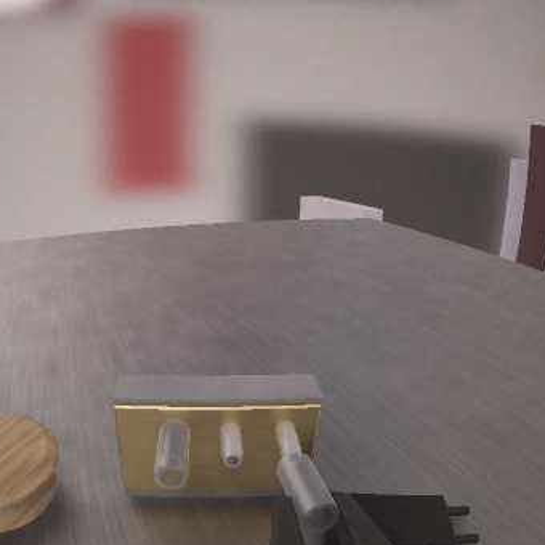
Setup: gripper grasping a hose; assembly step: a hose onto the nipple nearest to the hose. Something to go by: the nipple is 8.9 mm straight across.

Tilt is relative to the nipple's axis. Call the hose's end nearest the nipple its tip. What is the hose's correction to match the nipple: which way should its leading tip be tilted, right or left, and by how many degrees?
Right, 8 degrees
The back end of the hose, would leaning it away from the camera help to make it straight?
Yes
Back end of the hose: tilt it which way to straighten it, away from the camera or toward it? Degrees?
Away from the camera, 5°
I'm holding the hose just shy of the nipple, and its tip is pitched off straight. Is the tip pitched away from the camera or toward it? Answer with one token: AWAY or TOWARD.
AWAY
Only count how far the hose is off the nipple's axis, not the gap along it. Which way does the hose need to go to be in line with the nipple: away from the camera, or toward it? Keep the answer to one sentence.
It needs to go away from the camera.
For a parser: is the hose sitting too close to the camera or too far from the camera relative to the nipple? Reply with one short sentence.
It is too close to the camera.
